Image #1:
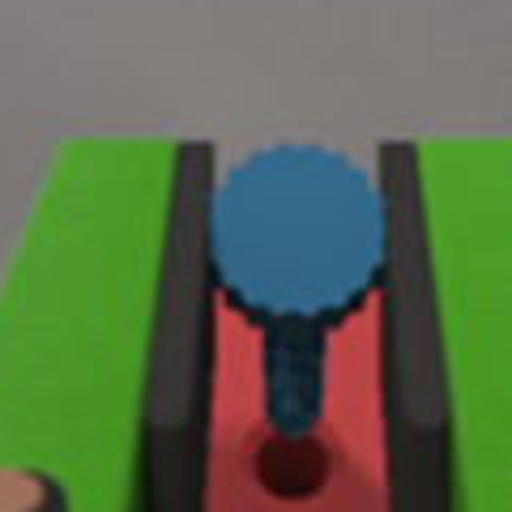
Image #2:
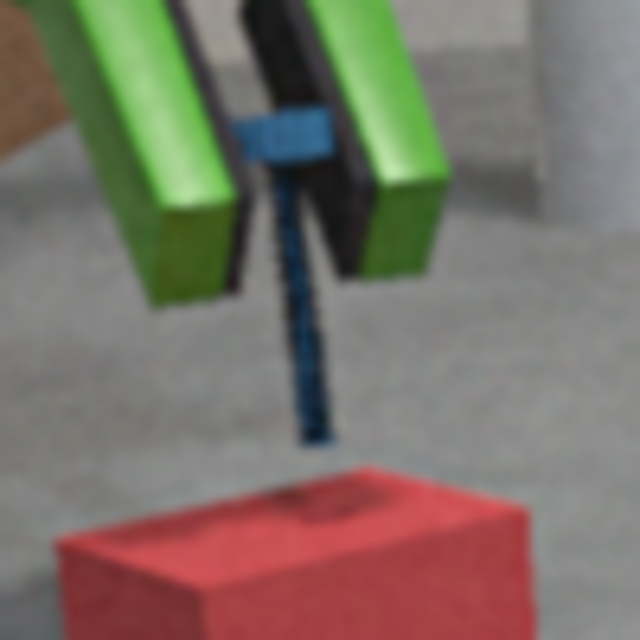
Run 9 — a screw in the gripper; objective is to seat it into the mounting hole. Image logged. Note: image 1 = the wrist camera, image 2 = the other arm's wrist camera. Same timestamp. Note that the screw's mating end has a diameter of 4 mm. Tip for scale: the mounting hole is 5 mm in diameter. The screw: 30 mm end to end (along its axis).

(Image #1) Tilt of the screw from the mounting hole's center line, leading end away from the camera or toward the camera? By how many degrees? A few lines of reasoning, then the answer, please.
Leading end at (293, 406)
20 mm back along its center line: (295, 293)
If it were straight, that would be at (292, 257)
The difference has a component of 35.8 px toward the camera
At about 16.42 px/mm, that's 35.8 / 16.42 = 2.2 mm
Its top leans asin(2.2 / 20) = 6° that way, so its leading end points away from the camera
Answer: away, 6°
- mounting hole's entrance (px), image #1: (292, 459)
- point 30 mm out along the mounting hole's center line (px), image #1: (291, 238)
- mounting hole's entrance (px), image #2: (323, 514)
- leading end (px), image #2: (318, 446)
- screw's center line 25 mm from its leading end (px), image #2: (282, 171)
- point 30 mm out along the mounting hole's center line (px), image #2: (293, 189)
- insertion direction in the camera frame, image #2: [0.06, 0.94, 0.32]
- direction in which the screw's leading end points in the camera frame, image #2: [0.11, 0.97, 0.23]
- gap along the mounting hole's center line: 6.6 mm
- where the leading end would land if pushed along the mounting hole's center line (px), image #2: (324, 516)
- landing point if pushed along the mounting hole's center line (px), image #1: (293, 450)
